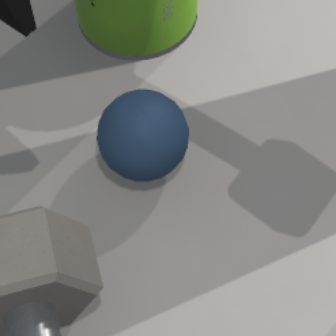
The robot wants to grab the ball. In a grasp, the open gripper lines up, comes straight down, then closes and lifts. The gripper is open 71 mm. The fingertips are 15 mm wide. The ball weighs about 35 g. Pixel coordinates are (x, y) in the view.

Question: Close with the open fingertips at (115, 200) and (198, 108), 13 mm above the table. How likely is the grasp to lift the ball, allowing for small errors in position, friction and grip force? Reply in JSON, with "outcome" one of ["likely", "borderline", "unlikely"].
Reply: {"outcome": "likely"}
